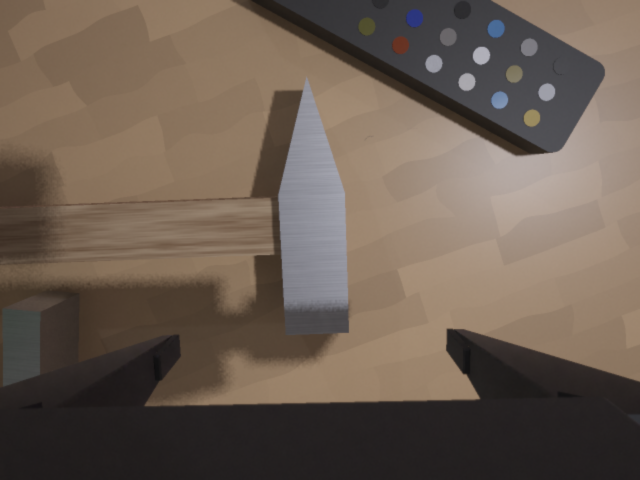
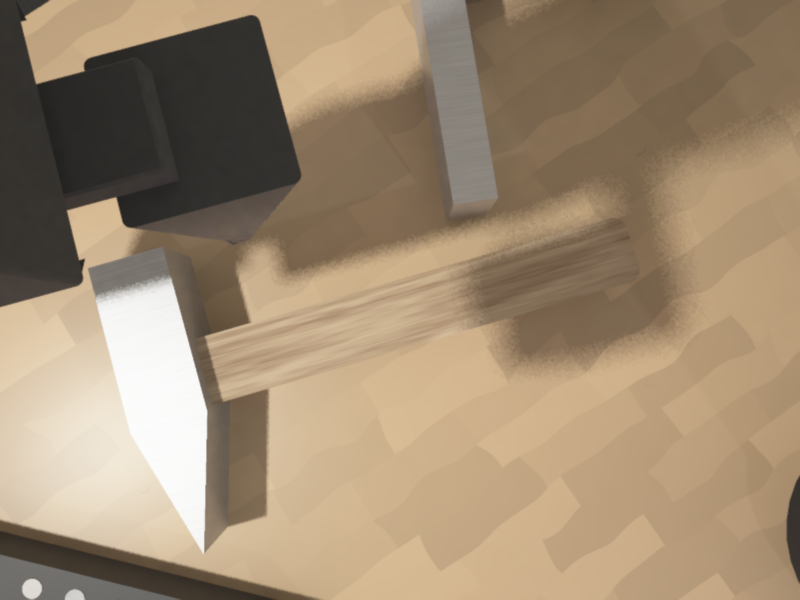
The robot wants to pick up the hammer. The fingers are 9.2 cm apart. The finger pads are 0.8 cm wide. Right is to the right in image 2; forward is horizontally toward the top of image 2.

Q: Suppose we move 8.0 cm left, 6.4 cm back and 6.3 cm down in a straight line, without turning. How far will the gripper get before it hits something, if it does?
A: About 7.1 cm
